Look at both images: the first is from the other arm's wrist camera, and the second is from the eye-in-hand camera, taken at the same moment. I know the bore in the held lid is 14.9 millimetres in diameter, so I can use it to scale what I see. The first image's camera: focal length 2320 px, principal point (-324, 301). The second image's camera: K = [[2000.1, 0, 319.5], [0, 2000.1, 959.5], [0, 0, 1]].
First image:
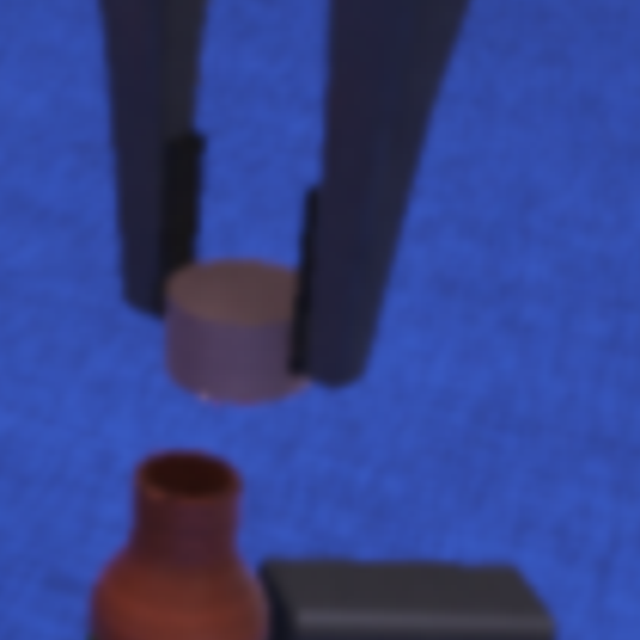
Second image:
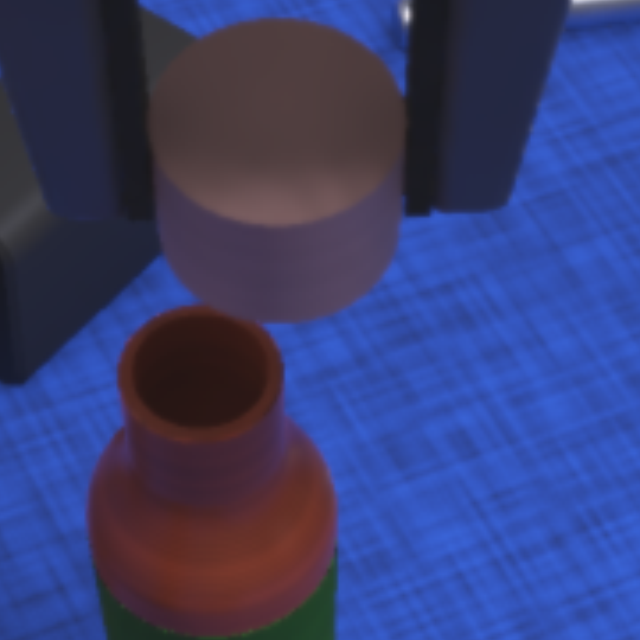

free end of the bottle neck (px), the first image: (188, 474)
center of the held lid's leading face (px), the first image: (237, 370)
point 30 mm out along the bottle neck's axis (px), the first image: (203, 264)
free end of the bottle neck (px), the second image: (200, 370)
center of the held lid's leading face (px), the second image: (279, 225)
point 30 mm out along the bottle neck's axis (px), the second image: (178, 98)
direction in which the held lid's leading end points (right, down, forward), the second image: [0.00, 0.33, 0.94]
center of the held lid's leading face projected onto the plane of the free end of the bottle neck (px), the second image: (282, 377)
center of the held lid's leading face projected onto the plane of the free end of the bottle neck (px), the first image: (227, 496)
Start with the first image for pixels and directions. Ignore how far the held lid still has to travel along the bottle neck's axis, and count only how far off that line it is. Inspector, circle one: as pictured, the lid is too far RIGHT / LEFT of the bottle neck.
Right
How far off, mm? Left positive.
-5 mm
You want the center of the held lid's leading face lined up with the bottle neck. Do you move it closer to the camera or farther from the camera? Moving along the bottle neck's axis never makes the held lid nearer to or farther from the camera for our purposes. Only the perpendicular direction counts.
farther
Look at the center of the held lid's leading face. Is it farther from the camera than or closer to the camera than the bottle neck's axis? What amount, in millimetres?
5 mm closer
